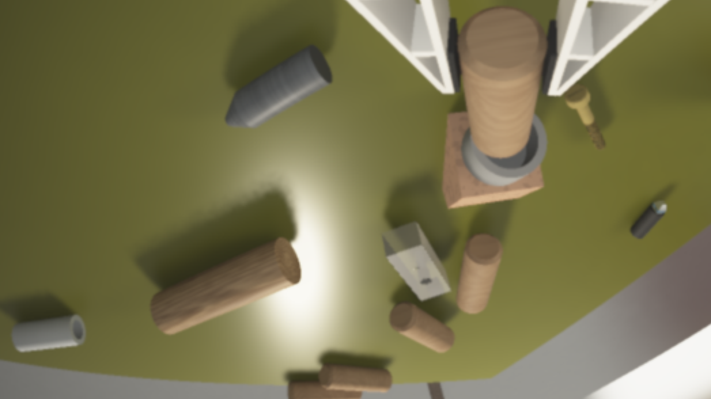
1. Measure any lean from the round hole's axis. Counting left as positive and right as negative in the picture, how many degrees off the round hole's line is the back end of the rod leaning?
15°

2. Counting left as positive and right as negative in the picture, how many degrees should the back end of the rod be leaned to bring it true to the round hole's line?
-15°

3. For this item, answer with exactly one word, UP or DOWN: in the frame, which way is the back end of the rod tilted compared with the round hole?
UP

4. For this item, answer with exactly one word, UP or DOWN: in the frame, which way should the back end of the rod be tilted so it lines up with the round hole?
DOWN

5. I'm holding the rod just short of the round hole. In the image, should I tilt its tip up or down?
Up

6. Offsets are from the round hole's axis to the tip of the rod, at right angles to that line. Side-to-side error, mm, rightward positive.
-4.4 mm

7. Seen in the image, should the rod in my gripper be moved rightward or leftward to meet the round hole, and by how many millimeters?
Rightward, 4.4 mm

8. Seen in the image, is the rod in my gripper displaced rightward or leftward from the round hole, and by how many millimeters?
Leftward, 4.4 mm

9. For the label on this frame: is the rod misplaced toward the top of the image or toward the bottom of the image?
Top

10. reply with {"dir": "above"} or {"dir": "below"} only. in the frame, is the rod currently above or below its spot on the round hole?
{"dir": "above"}
